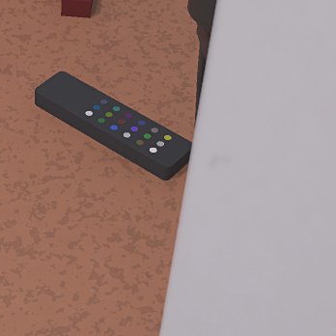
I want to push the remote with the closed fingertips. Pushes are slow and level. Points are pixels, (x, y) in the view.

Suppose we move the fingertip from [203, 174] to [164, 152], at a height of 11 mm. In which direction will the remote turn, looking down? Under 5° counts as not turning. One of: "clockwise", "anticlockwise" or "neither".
neither
